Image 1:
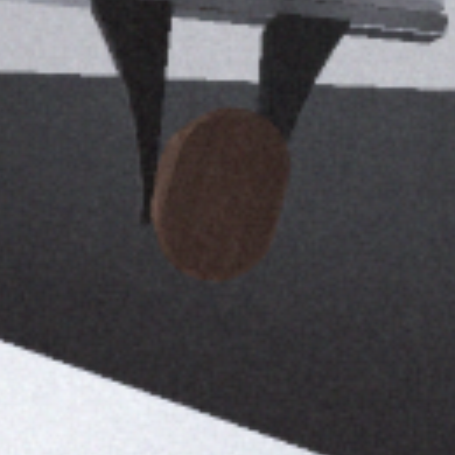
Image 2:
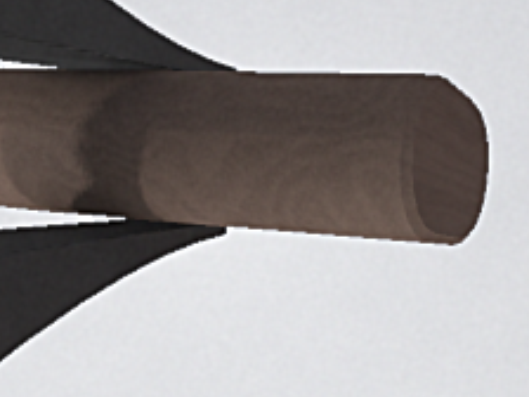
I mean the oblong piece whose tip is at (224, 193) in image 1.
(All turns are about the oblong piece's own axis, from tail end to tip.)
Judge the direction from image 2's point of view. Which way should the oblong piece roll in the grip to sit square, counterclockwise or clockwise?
counterclockwise
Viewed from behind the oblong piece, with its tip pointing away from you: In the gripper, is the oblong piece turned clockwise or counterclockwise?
counterclockwise
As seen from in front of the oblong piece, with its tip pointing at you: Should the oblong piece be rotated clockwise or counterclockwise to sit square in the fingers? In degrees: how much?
10° counterclockwise
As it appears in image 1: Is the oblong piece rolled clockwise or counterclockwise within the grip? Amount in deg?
10° clockwise
